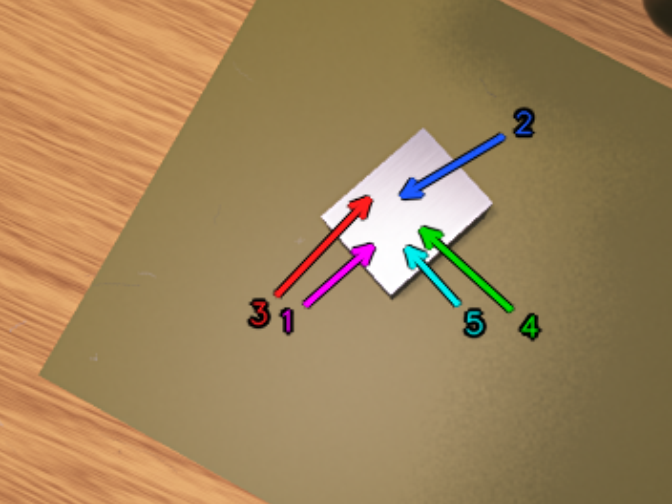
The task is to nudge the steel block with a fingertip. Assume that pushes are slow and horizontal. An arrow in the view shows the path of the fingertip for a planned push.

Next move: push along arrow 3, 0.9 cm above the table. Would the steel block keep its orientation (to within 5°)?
No.
